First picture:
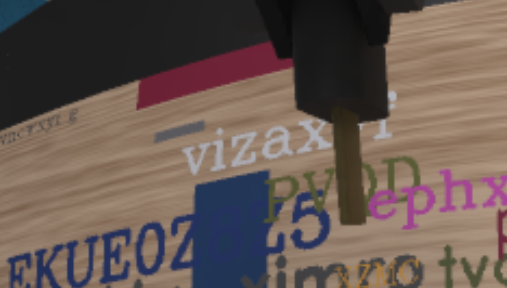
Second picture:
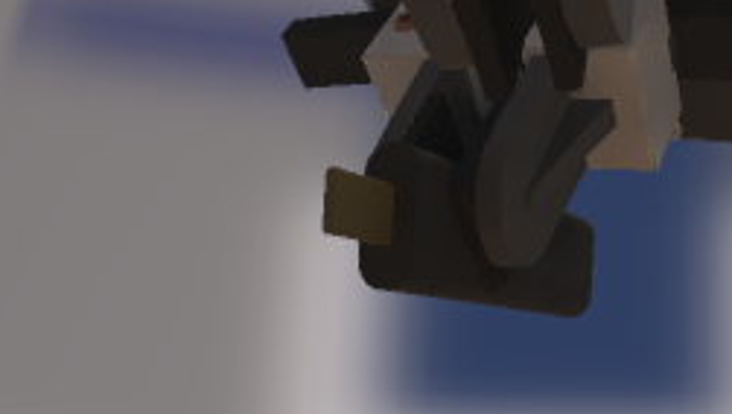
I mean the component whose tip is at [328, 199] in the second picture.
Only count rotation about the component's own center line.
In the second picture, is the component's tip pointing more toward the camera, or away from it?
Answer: toward
